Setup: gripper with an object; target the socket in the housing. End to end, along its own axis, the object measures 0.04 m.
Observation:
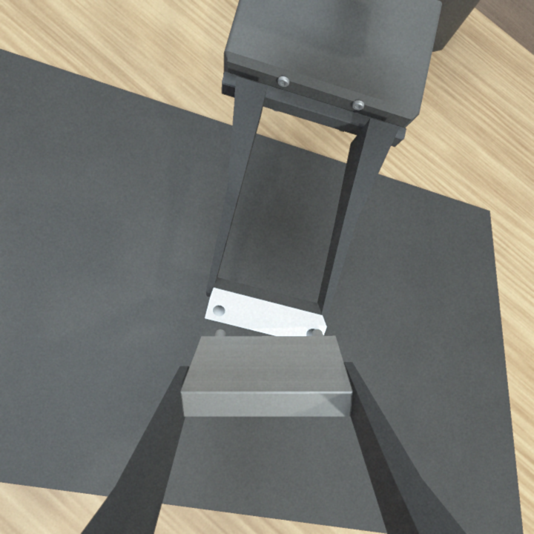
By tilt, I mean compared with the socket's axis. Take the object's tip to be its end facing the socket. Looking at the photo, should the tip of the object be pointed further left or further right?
It should be pointed further left.
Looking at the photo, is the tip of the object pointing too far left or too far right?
It's pointing too far right.
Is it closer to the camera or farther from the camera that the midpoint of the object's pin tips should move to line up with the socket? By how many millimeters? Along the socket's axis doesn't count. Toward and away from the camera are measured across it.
closer, 4.1 mm
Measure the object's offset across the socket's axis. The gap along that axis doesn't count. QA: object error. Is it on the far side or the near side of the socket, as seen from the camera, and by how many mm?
Far side, 4.1 mm
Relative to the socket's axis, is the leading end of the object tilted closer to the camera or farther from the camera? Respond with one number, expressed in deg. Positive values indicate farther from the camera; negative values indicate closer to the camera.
-2
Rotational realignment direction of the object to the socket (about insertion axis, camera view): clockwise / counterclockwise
clockwise
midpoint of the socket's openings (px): (266, 322)
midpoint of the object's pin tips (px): (268, 333)
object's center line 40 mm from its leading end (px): (266, 404)
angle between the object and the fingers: 3°
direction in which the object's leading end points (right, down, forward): [0.02, -0.33, 0.94]
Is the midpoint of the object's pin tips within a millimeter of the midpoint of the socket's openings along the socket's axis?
yes
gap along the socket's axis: 0.9 mm
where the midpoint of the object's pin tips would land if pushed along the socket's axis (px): (268, 332)
